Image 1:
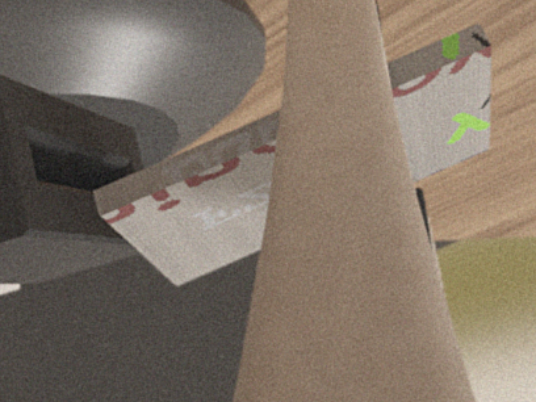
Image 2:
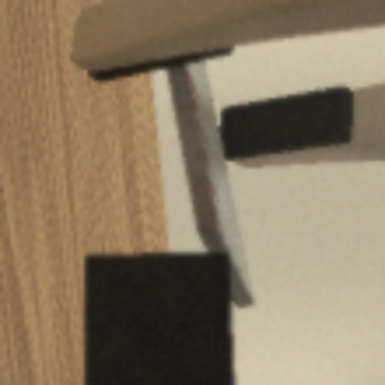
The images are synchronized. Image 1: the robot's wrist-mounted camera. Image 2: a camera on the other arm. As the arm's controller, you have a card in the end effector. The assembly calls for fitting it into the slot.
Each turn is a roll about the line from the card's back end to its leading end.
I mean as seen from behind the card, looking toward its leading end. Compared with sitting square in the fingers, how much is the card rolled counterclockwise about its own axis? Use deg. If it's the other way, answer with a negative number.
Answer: 23.1

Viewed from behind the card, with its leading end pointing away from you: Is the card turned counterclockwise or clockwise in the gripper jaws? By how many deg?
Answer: counterclockwise, 23.1°

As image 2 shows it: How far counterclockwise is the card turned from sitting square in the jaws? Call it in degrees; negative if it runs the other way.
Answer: -23.1

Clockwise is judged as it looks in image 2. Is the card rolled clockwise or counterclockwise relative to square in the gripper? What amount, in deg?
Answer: clockwise, 23.1°
